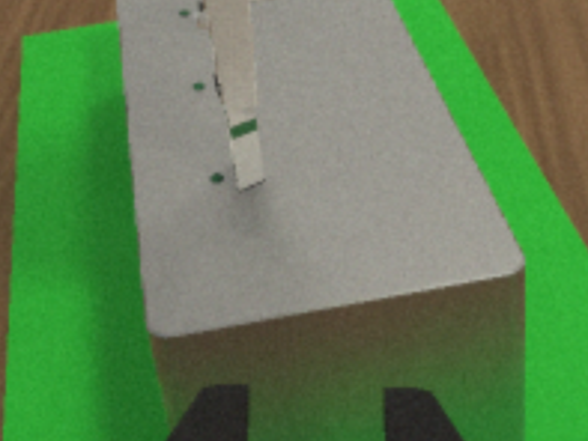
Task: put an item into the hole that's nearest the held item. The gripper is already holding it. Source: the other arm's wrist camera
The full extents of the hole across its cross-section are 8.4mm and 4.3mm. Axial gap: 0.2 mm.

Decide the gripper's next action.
It's lined up and straight, so guide it straight in.
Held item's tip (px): [248, 173]
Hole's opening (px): [249, 173]
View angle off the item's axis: 54.1°
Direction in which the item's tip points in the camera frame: [0.10, 0.85, 0.51]
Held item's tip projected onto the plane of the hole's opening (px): [248, 174]
